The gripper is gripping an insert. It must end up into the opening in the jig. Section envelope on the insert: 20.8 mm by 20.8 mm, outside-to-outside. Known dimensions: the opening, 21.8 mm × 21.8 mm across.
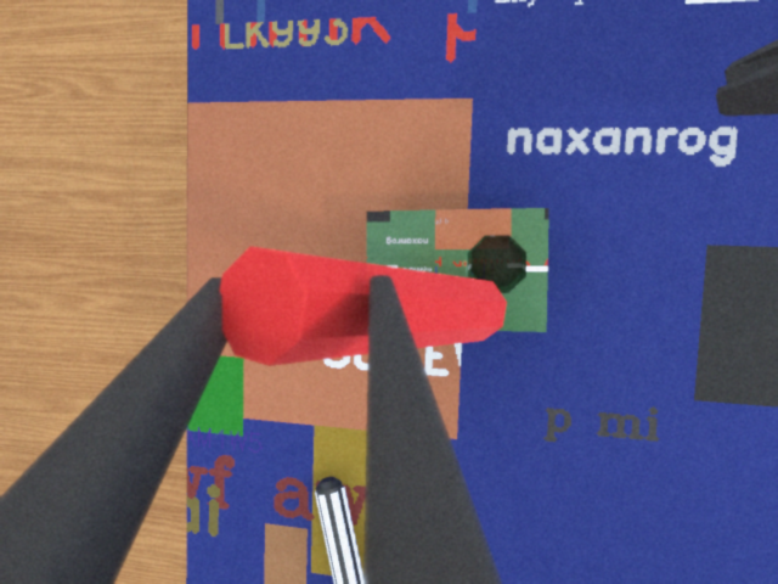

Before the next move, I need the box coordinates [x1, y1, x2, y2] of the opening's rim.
[467, 235, 526, 293]
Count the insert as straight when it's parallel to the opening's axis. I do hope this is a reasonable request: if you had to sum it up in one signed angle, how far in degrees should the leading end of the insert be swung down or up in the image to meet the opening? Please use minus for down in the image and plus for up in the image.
+6°
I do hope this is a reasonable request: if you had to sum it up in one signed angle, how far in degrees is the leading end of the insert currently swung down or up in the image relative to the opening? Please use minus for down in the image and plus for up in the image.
-6°
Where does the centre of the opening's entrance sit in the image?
(496, 264)
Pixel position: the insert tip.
(476, 309)
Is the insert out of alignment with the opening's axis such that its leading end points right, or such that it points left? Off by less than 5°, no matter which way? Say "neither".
right
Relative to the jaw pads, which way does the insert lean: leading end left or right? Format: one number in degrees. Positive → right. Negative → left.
30
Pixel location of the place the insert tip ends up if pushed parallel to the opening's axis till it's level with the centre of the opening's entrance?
(478, 304)
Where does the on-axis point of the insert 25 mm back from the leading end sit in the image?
(448, 308)
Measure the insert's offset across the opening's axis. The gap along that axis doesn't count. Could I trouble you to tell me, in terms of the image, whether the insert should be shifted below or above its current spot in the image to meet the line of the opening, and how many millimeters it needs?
Above, 15.4 mm
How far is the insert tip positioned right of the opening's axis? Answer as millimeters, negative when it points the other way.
-6.6
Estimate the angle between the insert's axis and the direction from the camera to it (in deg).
21
